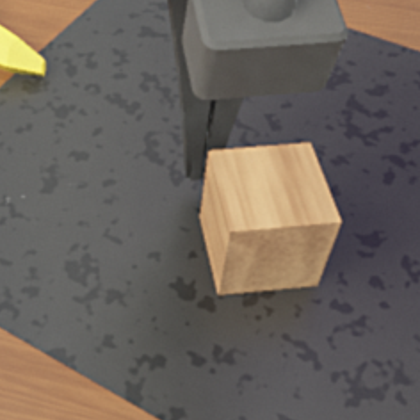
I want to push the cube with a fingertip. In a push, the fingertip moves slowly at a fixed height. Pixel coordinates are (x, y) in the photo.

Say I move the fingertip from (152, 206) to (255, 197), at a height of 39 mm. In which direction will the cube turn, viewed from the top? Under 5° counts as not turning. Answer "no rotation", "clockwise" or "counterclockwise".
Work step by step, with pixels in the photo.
In the photo, it goes mostly right.
The center of mass is at (263, 219). Projected to the push's height, it's at (269, 196).
The push's line passes through the center of mass.
Pushing right, through the center of mass, slides it with almost no turn.
Answer: no rotation
